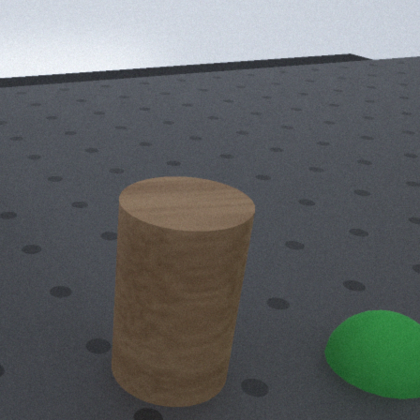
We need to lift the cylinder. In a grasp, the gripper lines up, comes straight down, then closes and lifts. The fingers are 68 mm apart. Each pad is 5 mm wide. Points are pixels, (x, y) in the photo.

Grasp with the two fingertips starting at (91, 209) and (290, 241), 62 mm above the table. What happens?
It's held firmly, and lifts cleanly.
